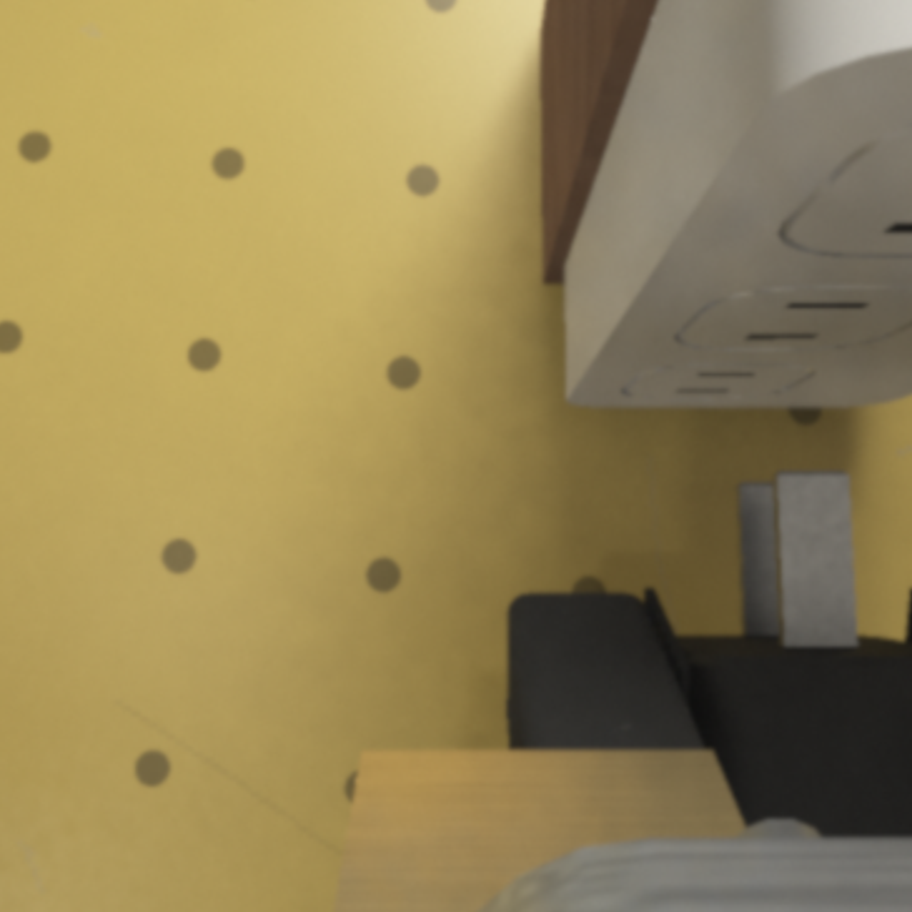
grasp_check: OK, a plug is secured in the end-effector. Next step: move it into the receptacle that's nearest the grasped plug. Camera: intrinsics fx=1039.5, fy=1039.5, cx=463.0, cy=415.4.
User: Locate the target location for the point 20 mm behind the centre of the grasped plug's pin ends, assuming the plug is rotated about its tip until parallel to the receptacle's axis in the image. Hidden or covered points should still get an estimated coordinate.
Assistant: [797, 693]
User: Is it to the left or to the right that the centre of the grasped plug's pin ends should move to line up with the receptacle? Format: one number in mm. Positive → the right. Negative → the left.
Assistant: 1.9
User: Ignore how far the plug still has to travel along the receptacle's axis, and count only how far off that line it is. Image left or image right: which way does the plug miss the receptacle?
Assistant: Image left
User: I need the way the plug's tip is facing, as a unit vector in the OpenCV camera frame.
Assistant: [0.00, -0.99, 0.14]
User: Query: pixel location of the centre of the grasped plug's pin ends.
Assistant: [788, 477]
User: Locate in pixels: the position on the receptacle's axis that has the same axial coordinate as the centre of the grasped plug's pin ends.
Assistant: [809, 472]
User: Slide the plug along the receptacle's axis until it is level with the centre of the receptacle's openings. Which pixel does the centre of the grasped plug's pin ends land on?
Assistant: [782, 335]
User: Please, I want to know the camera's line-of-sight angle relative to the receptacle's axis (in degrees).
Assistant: 78
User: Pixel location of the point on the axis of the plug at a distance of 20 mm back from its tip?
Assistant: [797, 693]
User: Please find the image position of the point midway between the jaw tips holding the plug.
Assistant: [776, 657]
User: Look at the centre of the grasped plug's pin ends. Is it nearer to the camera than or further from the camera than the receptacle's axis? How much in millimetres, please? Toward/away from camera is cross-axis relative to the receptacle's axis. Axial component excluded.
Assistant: 5.3 mm further
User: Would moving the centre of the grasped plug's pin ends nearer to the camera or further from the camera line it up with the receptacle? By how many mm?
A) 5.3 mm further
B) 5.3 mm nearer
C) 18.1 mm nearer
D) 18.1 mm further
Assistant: B
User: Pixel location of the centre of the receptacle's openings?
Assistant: [802, 322]
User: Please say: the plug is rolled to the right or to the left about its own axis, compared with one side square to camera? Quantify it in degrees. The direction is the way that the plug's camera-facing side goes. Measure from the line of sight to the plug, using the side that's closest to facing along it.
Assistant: 17° right
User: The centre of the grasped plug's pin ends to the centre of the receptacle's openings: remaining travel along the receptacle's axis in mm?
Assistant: 13.8 mm
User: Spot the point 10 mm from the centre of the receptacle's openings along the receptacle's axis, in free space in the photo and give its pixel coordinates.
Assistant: [807, 430]
